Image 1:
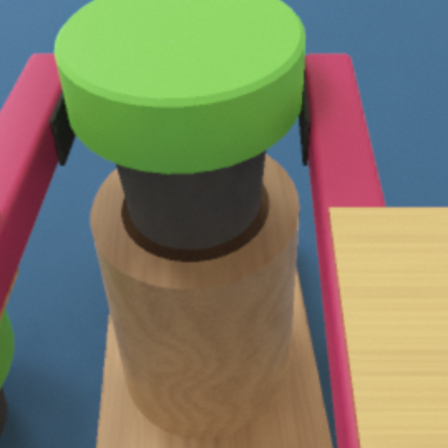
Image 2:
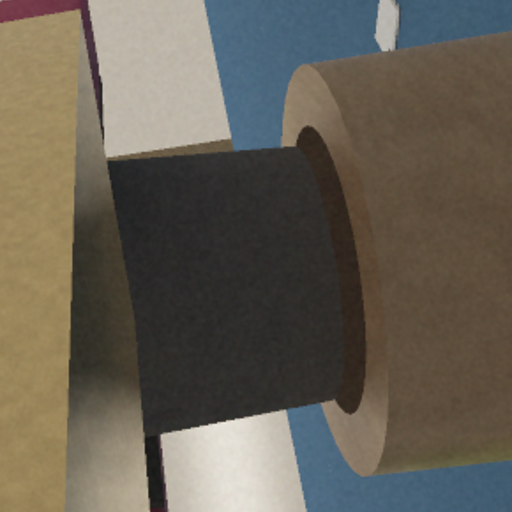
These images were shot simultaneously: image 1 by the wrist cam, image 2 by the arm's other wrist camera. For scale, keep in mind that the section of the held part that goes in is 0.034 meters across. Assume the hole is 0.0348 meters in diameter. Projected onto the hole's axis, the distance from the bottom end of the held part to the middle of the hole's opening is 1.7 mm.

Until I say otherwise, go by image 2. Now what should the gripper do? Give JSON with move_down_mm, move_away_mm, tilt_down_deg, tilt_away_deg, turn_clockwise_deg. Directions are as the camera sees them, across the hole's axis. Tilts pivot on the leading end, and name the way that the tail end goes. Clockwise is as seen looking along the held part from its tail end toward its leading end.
{"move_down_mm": -0.2, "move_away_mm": 0.0, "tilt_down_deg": 0, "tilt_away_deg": 0, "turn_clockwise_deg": 0}
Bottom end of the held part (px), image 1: [195, 198]
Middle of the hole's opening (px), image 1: [195, 203]
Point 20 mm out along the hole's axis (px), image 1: [190, 137]
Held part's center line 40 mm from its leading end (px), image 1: [183, 52]
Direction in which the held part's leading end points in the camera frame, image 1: [0.00, 0.81, 0.59]
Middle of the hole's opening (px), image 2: [323, 269]
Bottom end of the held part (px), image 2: [309, 272]
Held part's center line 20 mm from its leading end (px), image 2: [145, 295]
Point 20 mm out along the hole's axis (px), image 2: [159, 292]
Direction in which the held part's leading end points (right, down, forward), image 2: [0.99, -0.14, -0.10]
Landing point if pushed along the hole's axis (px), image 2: [323, 270]
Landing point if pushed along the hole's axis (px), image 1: [195, 203]
